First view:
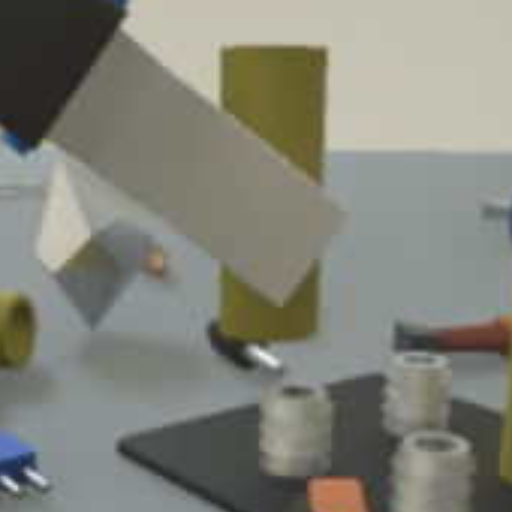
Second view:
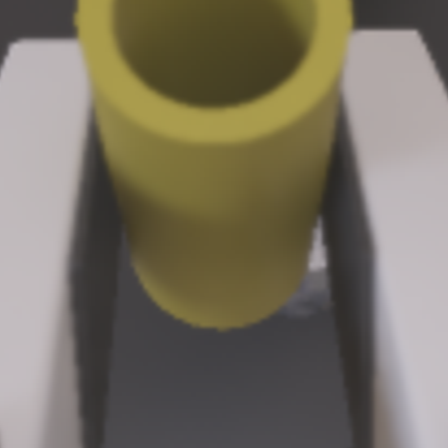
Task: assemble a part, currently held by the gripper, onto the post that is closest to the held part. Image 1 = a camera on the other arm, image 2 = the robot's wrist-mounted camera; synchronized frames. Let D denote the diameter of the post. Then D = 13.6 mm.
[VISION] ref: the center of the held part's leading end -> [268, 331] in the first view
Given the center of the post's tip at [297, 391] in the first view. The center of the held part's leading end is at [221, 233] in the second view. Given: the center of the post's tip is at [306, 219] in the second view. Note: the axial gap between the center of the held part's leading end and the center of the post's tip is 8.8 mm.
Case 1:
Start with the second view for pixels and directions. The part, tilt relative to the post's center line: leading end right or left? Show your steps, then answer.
Leading end at [221, 233]
30 mm back along its center line: [217, 122]
If it were straight, that would be at [231, 122]
The difference has a component of 13.8 px left
At about 12.43 px/mm, that's 13.8 / 12.43 = 1.1 mm
Its tail end leans asin(1.1 / 30) = 2° that way, so its leading end points right
Answer: right
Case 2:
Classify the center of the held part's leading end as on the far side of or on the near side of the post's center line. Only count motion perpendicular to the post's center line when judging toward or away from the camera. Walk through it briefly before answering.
The second view: leading end at [221, 233], post at [306, 219]
The first view: leading end at [268, 331], post at [297, 391]
Let g be the gap along the axis, d the offset away from the second view's camera, and s the offset to the right in the second view
s ≈ -8.4 mm
In the second view it looks -3.8 mm out along the axis: 0.31 g + 0.95 d + 0.09 s = -3.8
In the first view it looks 11.1 mm out along the axis: 0.95 g - 0.01 d - 0.32 s = 11.1
Solving: g = 8.8 mm, d = -6.1 mm
Answer: near side
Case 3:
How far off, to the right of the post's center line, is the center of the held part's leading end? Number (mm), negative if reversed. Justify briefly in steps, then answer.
Leading end at [221, 233], post at [306, 219]
Gap along the axis ≈ 8.8 mm
Pushed straight on, it lands at [218, 258]
Its miss has a component of 78.7 px left
Scale that way ≈ 9.4 px/mm
Offset = 78.7 / 9.4 = 8.4 mm
Answer: -8.4
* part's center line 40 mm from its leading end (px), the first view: [273, 107]
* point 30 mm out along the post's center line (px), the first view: [303, 226]
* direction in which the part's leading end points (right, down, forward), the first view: [0.00, 0.94, 0.34]
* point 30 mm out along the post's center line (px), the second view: [334, 115]
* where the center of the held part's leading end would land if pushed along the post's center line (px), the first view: [267, 376]
